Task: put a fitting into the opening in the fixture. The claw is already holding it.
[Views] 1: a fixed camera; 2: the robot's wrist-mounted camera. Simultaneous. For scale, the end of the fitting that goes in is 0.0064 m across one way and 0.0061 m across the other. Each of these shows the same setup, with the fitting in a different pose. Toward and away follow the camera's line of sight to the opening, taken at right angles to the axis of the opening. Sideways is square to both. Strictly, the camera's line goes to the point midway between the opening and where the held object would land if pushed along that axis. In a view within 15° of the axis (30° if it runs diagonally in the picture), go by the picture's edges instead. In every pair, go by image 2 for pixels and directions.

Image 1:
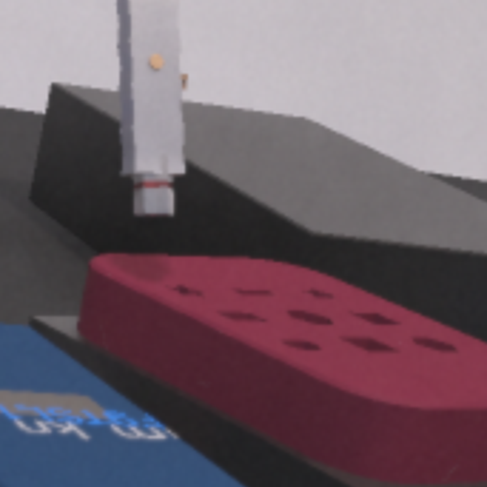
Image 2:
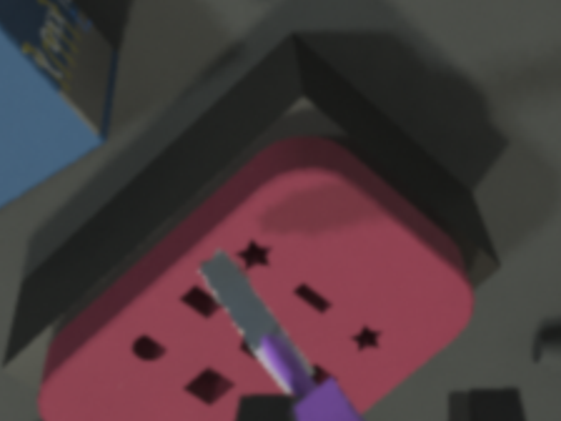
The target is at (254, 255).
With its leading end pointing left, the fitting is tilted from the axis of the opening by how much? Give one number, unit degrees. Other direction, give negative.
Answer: +14
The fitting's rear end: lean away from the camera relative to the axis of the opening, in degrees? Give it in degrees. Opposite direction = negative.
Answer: -14
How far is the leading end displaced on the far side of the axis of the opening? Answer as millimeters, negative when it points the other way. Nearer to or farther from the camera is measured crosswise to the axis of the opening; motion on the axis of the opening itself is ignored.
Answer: -7.3
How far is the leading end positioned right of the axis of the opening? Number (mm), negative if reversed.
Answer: -6.6
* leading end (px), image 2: (217, 266)

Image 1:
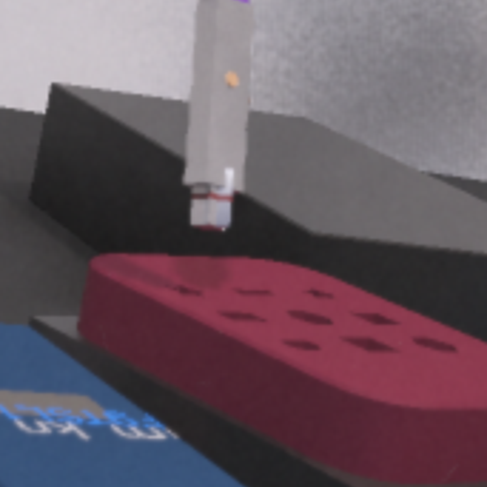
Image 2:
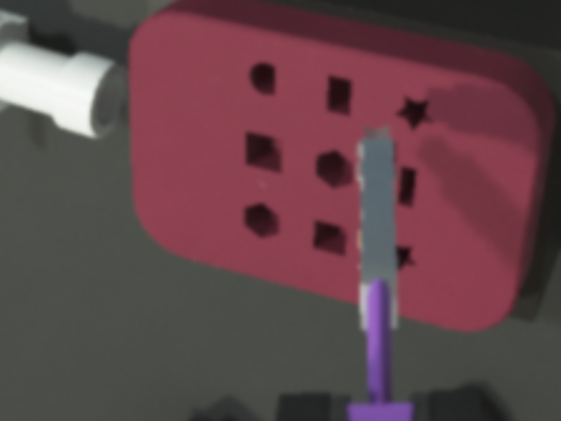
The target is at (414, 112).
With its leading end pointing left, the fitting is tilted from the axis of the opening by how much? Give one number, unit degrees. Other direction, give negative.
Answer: +22
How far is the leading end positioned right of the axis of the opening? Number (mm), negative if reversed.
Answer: -2.5
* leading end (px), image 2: (377, 137)
